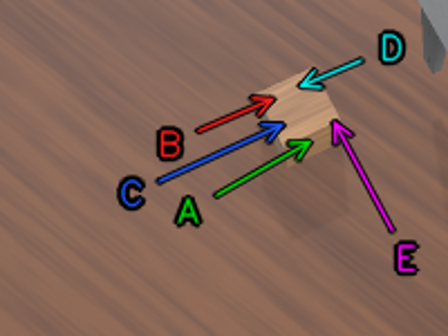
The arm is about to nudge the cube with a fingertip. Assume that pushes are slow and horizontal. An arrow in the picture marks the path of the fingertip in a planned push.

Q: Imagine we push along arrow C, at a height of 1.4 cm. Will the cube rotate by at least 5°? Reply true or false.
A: false
